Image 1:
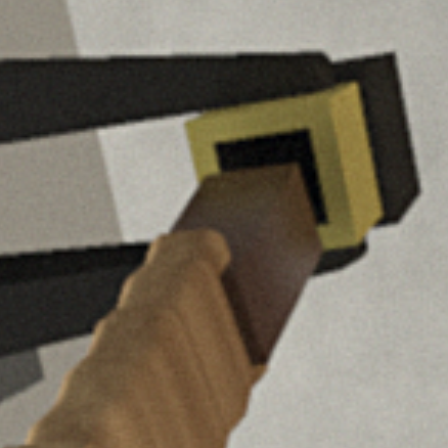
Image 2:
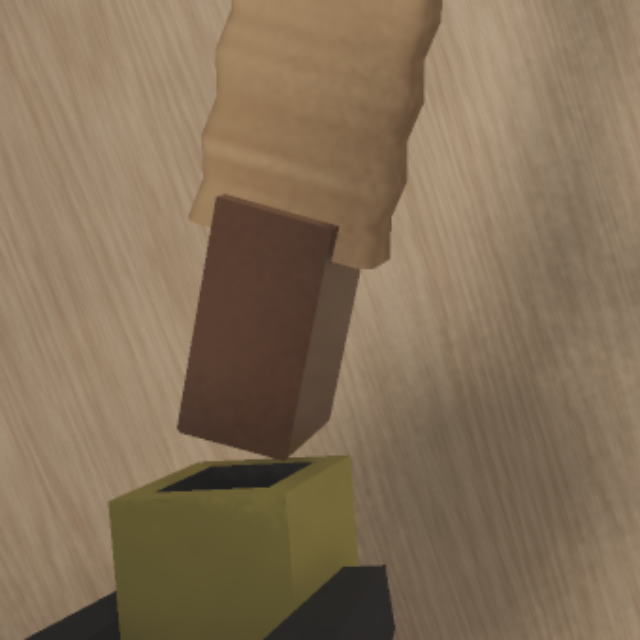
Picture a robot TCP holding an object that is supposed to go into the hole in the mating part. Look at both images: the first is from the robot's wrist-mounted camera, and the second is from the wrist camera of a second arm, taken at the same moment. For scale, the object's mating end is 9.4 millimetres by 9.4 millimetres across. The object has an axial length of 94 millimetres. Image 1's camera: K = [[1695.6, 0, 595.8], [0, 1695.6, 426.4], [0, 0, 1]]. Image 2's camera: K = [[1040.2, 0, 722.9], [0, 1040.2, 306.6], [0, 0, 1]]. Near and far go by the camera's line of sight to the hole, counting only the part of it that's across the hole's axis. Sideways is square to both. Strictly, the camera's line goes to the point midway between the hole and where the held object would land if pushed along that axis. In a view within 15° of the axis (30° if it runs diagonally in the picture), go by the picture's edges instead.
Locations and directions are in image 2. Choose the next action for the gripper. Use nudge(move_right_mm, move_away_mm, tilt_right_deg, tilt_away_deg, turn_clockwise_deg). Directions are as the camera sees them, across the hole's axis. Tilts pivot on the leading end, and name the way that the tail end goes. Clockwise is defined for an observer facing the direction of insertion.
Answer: nudge(-1.7, 0.9, -13, 17, 0)
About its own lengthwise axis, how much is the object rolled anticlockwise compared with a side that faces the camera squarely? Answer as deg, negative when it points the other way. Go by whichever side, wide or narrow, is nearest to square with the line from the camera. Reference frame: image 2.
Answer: -21
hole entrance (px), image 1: (271, 183)
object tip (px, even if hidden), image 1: (266, 209)
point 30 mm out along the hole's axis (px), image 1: (202, 235)
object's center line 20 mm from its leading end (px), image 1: (204, 320)
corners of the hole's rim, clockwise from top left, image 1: (212, 142), (309, 126), (329, 224), (234, 239)
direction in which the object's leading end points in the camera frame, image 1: [0.12, -0.59, 0.80]
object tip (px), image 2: (256, 428)
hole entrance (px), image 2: (238, 476)
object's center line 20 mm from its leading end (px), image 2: (296, 214)
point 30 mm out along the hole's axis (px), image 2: (210, 137)
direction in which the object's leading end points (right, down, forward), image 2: [-0.28, 0.93, 0.23]
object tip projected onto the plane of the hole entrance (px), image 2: (260, 475)
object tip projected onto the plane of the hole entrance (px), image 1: (274, 203)
